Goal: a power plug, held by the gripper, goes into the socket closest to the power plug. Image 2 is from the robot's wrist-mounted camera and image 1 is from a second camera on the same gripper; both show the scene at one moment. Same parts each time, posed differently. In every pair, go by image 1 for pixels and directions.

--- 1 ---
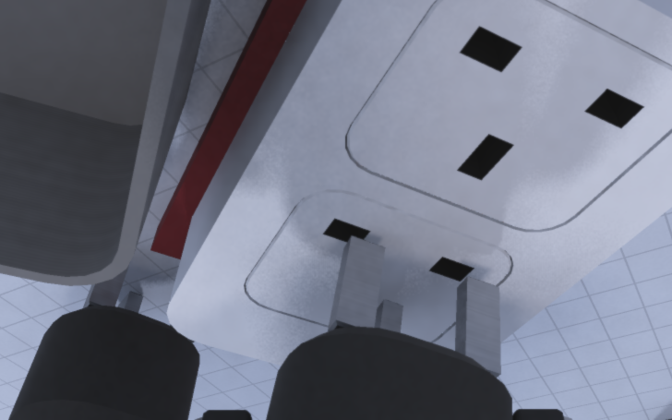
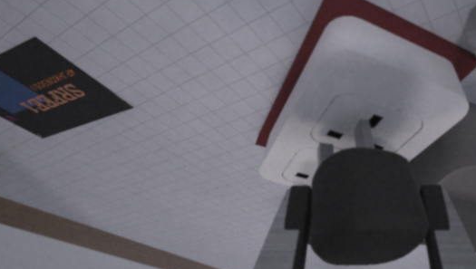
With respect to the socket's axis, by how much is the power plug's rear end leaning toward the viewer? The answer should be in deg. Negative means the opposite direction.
-2
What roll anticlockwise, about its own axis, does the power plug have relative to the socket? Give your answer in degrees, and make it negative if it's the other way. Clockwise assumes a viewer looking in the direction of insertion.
+7
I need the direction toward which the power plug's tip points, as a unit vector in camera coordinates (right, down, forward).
[0.15, -0.69, 0.71]

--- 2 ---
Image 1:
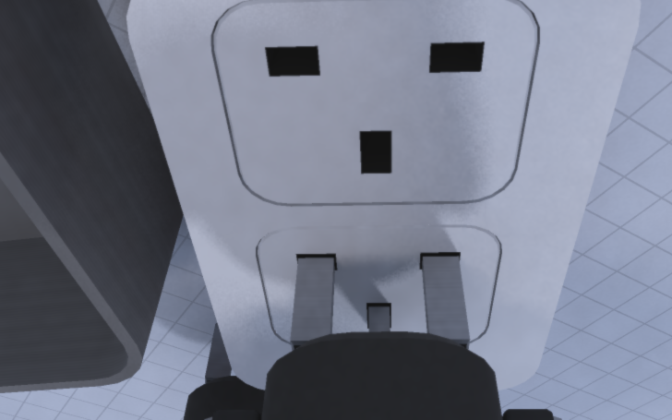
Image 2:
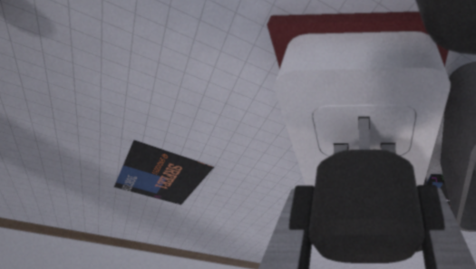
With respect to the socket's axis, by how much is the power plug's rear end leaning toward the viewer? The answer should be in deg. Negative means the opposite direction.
0
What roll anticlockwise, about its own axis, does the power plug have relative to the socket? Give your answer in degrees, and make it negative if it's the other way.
0
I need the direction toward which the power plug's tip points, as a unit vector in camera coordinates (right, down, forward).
[0.02, -0.66, 0.75]

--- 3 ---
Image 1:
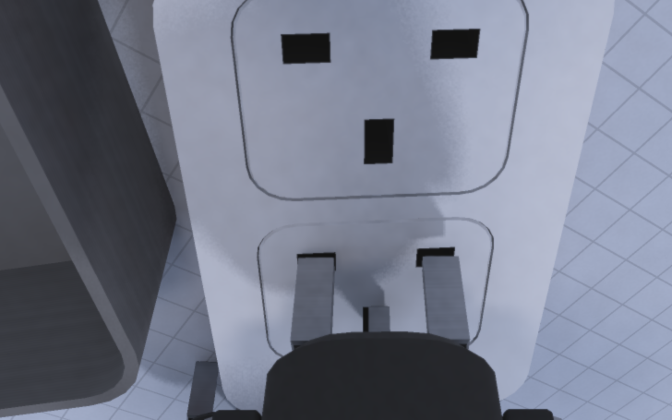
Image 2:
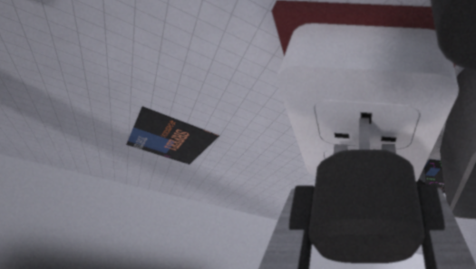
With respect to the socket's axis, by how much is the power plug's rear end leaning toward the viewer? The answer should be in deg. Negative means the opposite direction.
-7
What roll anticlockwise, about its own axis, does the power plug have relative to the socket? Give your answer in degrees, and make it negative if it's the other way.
+2
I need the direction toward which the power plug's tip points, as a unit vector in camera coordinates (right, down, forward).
[0.02, -0.66, 0.75]

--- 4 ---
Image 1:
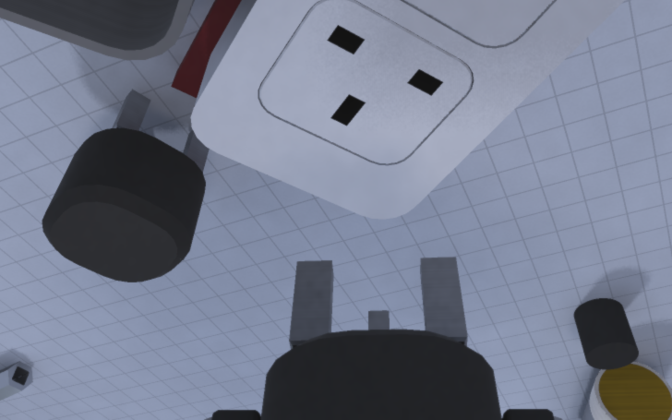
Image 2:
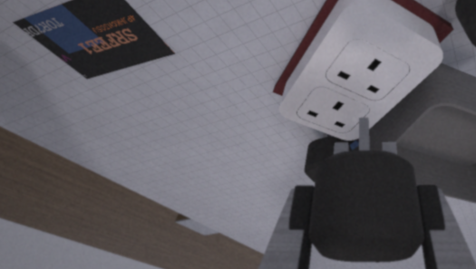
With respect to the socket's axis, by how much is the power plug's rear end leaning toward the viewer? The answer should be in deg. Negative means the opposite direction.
+3
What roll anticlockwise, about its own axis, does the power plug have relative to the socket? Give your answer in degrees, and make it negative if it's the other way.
+35
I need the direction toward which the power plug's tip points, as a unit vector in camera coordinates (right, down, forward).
[0.01, -0.63, 0.78]
